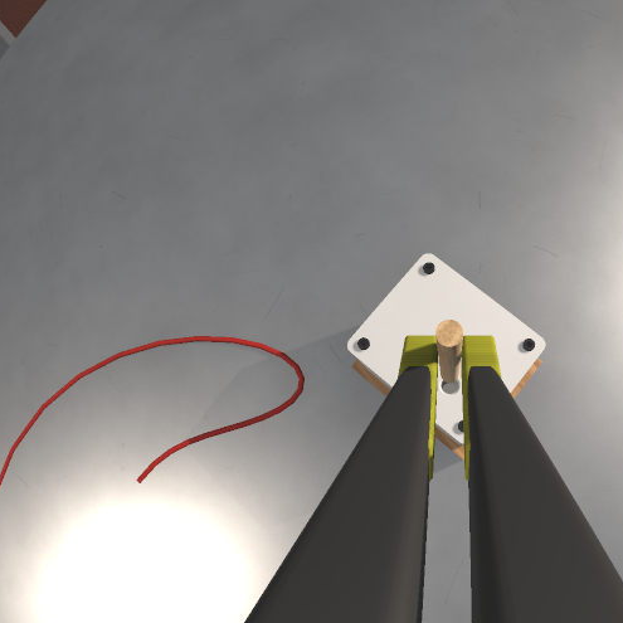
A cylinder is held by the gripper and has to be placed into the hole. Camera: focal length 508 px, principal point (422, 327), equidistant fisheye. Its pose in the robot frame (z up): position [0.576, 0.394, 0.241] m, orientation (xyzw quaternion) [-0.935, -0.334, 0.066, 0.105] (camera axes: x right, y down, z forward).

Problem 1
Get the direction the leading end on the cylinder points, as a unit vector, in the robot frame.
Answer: [0.00, 0.00, -1.00]
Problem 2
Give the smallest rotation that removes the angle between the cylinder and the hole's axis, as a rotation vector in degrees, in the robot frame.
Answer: [0, 0, 0]
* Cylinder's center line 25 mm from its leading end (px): (449, 359)
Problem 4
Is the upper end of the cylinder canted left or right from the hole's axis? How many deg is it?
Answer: 0.1° left
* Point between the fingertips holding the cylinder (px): (449, 350)
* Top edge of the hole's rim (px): (449, 376)
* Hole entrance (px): (449, 385)
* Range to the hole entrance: 18.3 cm
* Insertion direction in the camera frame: [0.05, 0.24, 0.97]
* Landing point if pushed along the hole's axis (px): (449, 385)
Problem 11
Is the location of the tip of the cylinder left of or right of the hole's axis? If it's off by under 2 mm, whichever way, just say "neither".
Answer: neither
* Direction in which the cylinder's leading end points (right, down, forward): [0.05, 0.24, 0.97]
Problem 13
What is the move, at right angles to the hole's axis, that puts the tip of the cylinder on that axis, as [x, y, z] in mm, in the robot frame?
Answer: [0.0, 0.0, 0.0]
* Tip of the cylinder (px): (449, 373)
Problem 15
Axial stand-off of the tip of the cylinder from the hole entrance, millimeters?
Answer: Unclear from nearly end-on: roughly 18 to 38 mm. A side view would settle it.
